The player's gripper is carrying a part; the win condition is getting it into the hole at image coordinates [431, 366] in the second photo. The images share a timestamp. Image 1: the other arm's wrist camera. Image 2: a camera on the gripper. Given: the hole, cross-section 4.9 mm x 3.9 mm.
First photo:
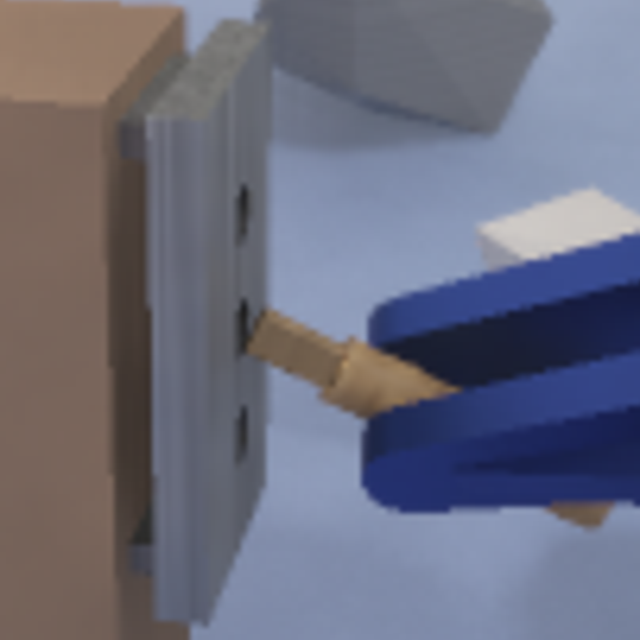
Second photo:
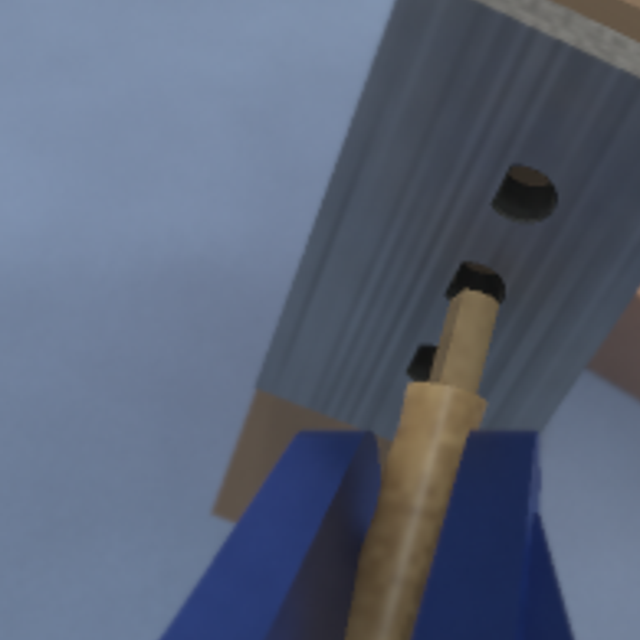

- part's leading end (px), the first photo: [255, 328]
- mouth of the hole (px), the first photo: [241, 434]
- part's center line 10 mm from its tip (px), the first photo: [359, 379]
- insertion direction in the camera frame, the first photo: [-0.96, -0.10, 0.25]
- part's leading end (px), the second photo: [472, 298]
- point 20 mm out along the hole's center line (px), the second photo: [352, 579]
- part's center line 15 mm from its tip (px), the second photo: [421, 494]
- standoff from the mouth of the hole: 1.1 mm
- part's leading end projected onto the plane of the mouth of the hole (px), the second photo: [475, 289]
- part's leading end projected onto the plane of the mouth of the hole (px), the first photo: [242, 327]

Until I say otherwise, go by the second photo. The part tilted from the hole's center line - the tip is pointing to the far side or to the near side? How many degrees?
27° to the near side

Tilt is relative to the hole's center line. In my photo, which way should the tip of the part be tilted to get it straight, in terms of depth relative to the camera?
Away from the camera

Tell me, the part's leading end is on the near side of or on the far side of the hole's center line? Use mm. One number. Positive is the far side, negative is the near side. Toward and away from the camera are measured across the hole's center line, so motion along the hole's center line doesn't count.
-10.2

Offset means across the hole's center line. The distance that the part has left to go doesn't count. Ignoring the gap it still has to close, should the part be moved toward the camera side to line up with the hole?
No

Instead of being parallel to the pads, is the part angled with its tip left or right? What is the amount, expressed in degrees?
11° right
